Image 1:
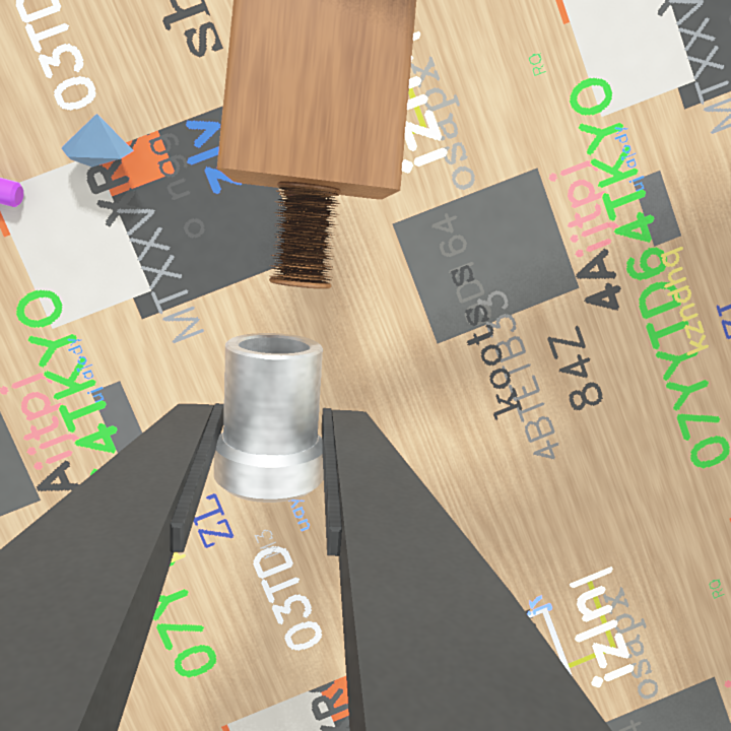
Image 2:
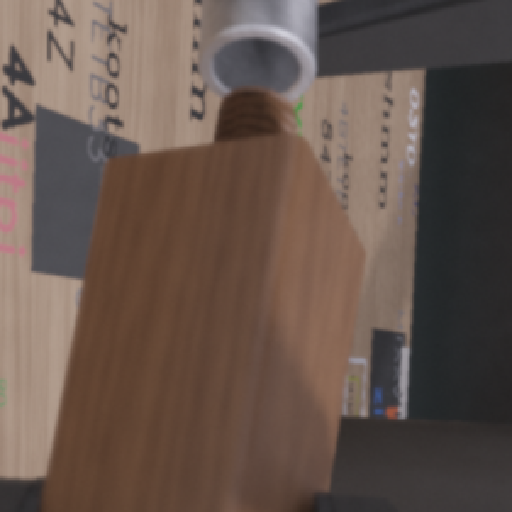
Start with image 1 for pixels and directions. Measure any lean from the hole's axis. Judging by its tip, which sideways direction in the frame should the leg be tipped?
Right
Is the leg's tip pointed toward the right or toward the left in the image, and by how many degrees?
Toward the left, 3°
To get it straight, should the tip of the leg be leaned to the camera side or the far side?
Lean it 5° to the far side.
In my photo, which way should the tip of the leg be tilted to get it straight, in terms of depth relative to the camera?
Away from the camera
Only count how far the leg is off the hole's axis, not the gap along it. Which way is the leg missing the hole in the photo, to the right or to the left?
It's missing it to the right.
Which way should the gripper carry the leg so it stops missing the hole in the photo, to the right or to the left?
It should carry it to the left.
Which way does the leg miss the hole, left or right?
right
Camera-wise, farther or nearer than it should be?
Nearer
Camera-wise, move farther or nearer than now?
Farther
